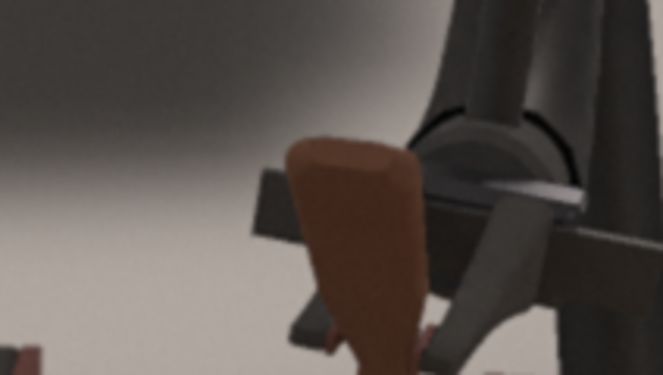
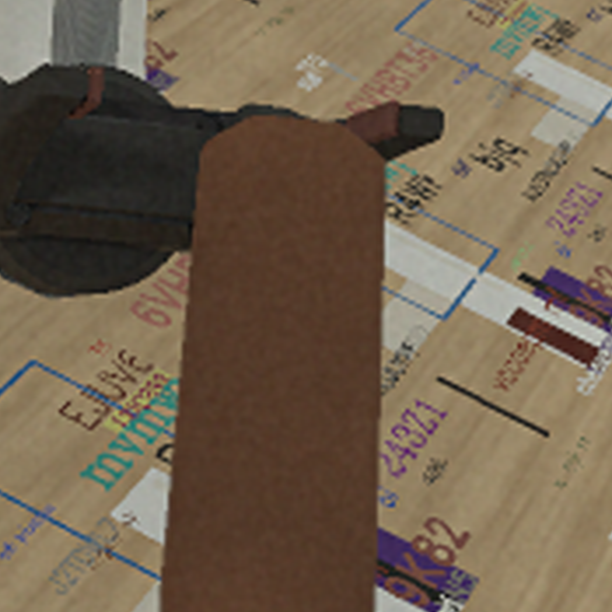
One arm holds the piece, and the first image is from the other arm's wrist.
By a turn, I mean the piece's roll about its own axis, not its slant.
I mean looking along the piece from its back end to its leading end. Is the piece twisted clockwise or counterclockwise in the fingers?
Clockwise
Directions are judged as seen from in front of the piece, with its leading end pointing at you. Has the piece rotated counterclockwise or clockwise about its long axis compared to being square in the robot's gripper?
Counterclockwise
